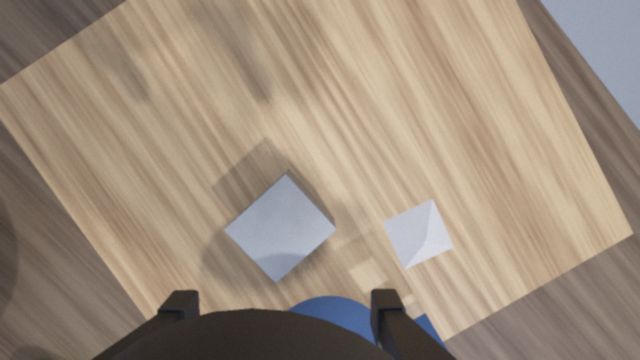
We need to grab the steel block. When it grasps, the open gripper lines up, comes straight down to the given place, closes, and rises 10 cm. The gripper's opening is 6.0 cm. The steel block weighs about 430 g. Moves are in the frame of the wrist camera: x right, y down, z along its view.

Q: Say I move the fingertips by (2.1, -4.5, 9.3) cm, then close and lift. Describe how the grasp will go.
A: A finger hits the steel block on the way in.

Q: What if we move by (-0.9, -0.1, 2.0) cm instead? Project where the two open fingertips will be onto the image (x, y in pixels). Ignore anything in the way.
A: (192, 288) and (340, 287)

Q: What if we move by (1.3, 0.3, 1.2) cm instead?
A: (243, 306) and (399, 305)

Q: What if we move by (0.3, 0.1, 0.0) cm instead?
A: (208, 311) and (378, 310)

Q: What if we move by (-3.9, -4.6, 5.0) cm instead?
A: (151, 178) and (275, 178)
